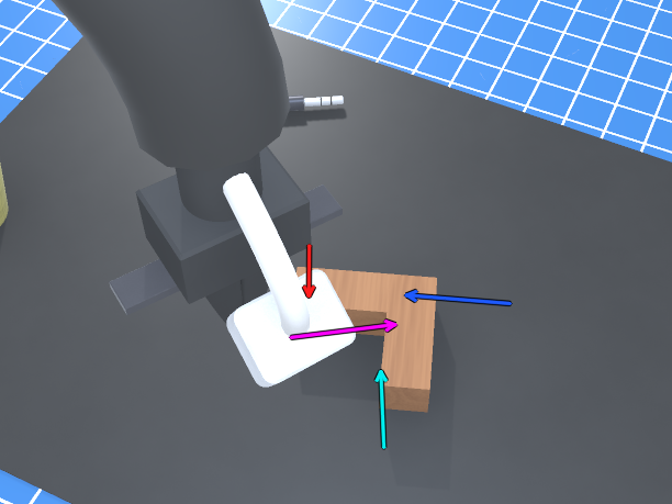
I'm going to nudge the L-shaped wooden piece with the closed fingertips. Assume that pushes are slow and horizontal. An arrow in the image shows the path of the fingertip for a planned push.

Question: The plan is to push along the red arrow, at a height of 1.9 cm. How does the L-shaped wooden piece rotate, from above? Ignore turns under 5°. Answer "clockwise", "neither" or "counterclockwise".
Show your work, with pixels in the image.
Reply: The push goes from (309, 245) to (308, 295).
In the image, it goes mostly down.
The center of mass is at (380, 324). Projected to the push's height, it's at (380, 319).
The push's line passes left of the center of mass.
Pushing down, left of the center of mass, turns it counterclockwise.
Answer: counterclockwise
